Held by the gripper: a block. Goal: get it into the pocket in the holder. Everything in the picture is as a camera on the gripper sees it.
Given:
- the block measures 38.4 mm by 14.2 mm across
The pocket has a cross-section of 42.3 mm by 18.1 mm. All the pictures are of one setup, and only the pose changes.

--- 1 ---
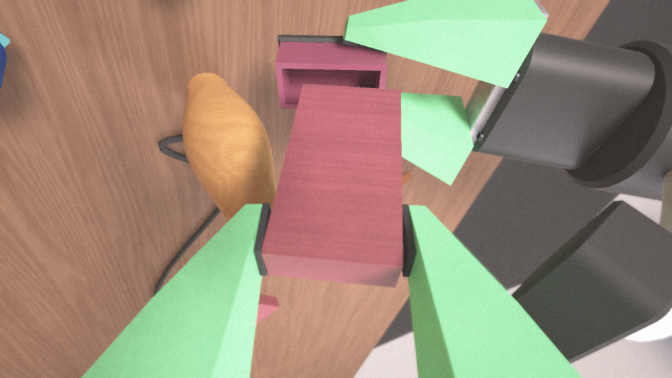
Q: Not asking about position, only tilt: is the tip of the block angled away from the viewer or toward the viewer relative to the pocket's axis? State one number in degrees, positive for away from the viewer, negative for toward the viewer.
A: -5
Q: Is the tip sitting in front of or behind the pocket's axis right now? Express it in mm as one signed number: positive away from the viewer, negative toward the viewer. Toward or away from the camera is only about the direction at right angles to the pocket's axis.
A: -4
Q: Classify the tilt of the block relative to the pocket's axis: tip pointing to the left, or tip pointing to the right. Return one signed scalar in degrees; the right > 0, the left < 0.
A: 4
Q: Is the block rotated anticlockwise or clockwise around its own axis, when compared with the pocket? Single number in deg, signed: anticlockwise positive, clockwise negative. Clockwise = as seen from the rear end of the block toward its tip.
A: 0
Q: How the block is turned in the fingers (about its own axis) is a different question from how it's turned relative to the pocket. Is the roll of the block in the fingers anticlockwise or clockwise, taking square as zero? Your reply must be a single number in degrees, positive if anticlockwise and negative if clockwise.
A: 0
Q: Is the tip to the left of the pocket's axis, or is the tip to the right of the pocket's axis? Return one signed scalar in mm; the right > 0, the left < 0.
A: 9
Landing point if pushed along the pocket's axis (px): (351, 80)

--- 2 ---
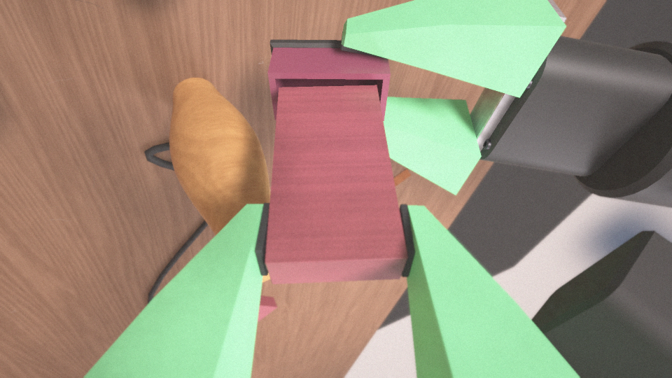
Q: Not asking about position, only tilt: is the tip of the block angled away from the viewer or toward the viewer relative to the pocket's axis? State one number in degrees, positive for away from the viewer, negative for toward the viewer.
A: -3
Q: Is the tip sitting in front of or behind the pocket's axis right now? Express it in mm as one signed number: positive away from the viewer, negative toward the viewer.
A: 0
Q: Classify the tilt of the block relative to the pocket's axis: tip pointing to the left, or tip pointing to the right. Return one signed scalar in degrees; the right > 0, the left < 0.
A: -3
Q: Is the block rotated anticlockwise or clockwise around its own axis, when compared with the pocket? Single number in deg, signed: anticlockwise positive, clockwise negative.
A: 0
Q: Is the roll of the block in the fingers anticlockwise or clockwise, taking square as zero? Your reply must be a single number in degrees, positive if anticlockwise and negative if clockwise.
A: 0
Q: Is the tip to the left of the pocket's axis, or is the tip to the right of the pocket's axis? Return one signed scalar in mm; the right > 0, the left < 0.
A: 0
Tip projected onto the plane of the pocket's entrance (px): (328, 98)

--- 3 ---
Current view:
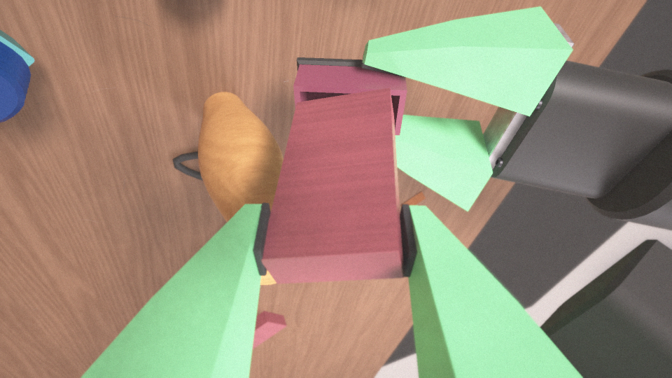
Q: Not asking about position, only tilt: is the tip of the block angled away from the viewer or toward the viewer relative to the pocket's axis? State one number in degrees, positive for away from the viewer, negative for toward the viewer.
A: -3
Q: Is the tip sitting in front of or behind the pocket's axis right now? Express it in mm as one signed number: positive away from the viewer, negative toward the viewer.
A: -5
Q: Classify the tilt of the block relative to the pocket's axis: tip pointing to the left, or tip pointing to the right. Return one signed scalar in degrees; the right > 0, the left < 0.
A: 0
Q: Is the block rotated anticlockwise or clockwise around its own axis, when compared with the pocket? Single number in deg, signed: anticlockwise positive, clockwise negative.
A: 13
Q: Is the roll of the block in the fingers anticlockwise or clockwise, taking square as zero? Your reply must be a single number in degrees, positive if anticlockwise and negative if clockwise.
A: 13
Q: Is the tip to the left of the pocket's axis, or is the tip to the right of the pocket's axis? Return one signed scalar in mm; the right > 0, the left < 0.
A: -1
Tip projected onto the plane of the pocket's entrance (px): (346, 100)

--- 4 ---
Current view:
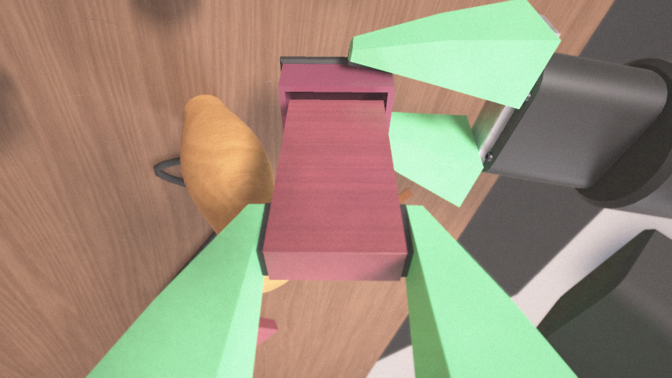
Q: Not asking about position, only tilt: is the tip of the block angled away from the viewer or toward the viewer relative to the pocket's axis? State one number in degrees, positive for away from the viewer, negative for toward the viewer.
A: 0
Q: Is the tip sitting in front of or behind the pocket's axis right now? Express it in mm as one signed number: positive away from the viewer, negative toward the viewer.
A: 0
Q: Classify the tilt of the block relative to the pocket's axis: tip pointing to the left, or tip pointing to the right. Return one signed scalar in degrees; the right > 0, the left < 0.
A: 0
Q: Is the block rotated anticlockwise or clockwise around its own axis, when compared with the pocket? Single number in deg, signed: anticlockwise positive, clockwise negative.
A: 0
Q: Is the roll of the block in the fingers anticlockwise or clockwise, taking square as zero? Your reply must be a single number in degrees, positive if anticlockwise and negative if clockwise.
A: 0
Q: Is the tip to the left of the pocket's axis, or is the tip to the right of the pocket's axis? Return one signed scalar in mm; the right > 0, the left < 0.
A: 0
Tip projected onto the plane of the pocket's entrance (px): (336, 110)

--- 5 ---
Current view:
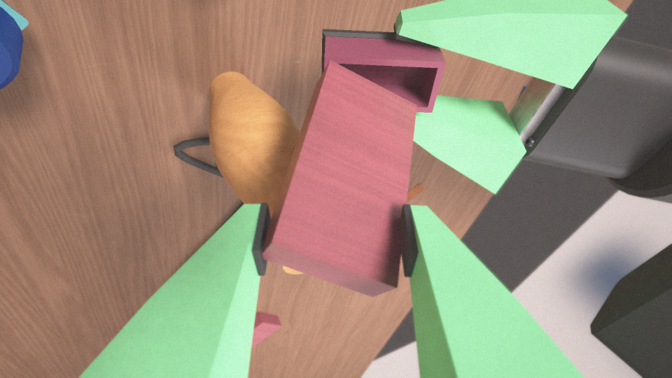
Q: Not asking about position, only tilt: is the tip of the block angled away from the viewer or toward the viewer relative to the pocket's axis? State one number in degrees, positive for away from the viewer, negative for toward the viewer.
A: -10
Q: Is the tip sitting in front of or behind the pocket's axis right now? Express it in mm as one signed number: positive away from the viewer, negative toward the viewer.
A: -1
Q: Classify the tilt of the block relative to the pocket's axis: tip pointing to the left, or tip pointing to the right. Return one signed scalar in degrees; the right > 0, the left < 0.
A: 13
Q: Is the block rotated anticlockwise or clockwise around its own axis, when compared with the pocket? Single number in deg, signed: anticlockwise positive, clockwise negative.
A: -24
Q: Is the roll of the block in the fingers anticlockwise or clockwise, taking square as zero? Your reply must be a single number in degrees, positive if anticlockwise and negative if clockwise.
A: -25
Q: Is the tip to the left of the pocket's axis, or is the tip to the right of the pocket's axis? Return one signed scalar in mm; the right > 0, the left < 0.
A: -6
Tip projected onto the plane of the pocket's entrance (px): (365, 85)

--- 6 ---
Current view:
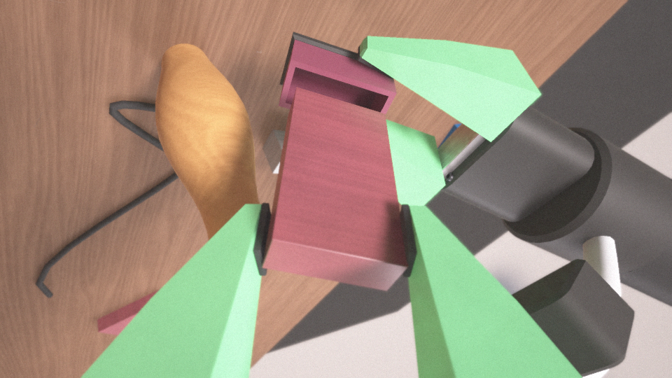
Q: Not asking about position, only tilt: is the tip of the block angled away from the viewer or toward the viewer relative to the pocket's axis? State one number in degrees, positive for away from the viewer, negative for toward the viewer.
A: 0
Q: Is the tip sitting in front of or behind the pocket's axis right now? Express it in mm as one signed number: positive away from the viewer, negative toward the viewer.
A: 0
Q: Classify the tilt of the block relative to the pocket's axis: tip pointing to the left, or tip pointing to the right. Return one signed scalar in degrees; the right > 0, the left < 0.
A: 0
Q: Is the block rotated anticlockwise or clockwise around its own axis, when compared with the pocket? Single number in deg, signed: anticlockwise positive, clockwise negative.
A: 0
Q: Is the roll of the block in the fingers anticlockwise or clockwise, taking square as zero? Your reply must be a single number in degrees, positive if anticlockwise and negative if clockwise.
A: -19
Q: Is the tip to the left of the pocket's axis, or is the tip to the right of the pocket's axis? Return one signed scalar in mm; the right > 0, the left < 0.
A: 0
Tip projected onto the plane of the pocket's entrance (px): (336, 99)

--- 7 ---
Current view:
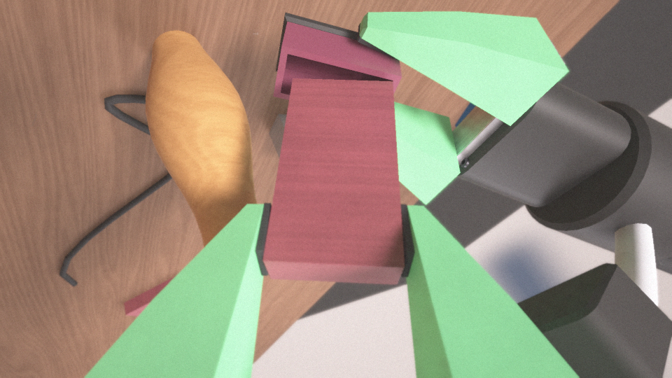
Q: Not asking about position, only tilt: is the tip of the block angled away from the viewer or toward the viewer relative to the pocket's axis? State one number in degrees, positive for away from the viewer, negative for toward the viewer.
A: -6
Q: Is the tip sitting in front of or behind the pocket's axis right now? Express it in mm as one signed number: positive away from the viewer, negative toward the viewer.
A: 1
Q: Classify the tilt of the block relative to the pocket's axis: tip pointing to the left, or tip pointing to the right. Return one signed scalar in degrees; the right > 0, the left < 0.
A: 1
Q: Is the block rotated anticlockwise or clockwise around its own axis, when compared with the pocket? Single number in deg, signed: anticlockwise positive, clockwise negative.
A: 15
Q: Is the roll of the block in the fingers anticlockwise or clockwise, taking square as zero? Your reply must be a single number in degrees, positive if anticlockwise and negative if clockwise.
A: 0
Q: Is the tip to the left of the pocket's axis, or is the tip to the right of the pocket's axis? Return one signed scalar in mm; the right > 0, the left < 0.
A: 3
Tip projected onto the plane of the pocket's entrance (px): (342, 88)

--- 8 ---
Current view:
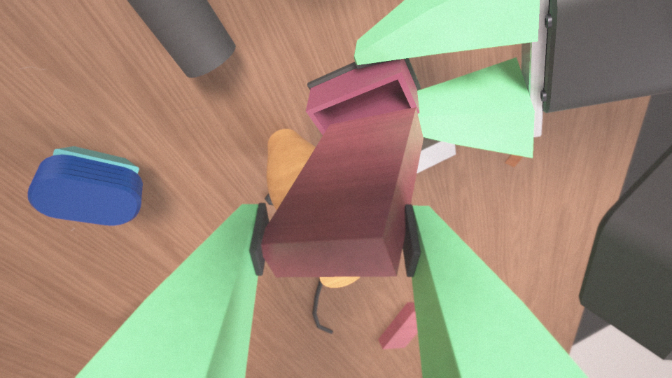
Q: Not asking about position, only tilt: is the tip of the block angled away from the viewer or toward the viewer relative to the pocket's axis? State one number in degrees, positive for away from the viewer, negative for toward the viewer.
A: 11
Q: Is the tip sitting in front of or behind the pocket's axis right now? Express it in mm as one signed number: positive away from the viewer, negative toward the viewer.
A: -2
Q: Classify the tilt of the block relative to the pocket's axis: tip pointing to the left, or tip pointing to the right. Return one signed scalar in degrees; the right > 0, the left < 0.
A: 11
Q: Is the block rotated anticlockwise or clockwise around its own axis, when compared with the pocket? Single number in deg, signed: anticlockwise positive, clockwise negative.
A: -6
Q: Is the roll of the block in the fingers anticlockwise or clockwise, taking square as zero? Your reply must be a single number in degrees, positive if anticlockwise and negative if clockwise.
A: 21
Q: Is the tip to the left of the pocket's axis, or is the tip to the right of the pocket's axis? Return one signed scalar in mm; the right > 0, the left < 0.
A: 6
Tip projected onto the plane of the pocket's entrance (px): (375, 108)
